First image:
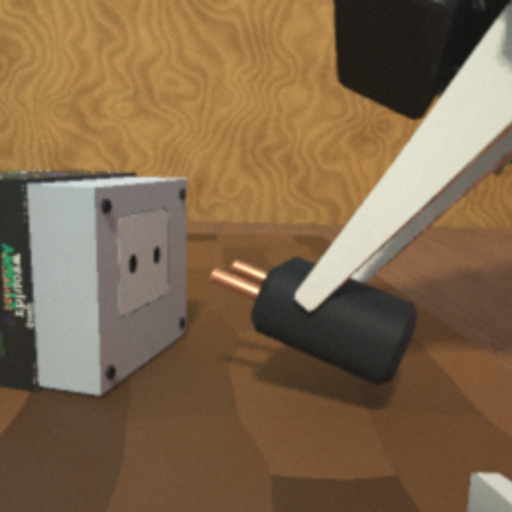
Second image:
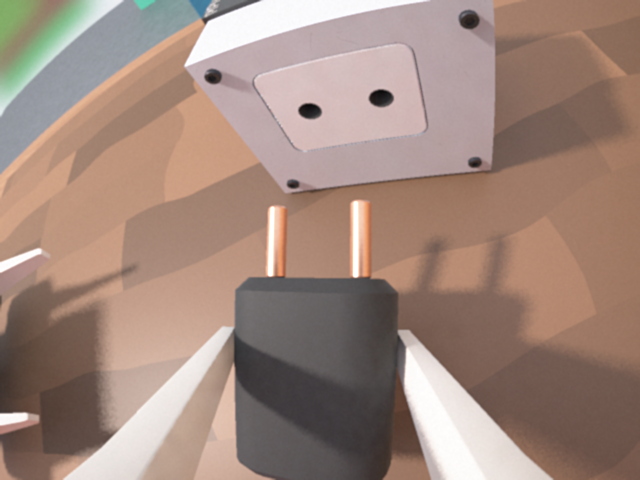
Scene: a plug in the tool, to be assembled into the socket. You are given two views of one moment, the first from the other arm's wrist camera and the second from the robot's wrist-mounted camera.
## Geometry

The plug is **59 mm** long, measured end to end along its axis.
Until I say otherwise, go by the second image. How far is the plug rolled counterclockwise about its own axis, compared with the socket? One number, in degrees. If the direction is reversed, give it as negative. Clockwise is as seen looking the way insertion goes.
-1

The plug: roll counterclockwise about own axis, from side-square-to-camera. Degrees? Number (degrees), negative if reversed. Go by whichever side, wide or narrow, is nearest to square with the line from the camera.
20

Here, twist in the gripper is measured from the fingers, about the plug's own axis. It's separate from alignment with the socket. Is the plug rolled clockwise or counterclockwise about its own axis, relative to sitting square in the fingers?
counterclockwise

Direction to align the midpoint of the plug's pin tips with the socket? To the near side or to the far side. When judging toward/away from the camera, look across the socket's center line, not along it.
near side

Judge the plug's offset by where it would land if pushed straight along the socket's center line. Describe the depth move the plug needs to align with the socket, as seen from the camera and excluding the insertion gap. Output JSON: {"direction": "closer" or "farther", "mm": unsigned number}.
{"direction": "closer", "mm": 2.2}

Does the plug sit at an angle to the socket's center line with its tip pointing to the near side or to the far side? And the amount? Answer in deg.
near side, 17 degrees

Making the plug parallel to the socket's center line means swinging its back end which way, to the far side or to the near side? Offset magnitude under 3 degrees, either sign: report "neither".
near side

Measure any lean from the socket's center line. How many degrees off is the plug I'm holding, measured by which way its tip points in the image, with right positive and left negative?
-4°

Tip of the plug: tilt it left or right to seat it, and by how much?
Right by 4°

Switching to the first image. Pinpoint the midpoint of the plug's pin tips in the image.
[223, 269]

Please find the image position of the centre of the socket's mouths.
[145, 259]

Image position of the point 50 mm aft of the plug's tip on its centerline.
[374, 333]

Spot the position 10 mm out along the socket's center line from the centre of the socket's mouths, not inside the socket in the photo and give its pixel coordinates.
[173, 261]

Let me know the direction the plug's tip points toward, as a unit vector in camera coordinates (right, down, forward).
[-0.89, -0.39, 0.25]

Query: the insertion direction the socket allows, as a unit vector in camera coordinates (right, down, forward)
[-0.95, -0.10, 0.30]

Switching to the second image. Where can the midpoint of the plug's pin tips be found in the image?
[317, 204]

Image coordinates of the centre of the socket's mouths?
[344, 104]

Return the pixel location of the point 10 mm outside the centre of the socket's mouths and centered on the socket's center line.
[343, 133]

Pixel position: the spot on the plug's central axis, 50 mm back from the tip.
[313, 433]

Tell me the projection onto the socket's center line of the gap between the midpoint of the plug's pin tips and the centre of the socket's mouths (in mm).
28.9 mm

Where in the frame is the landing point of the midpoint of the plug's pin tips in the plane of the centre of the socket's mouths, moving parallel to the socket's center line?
[326, 109]

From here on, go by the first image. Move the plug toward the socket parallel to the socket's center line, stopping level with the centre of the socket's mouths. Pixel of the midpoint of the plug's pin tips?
[139, 263]

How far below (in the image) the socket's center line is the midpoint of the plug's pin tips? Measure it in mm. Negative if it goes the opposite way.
1.3
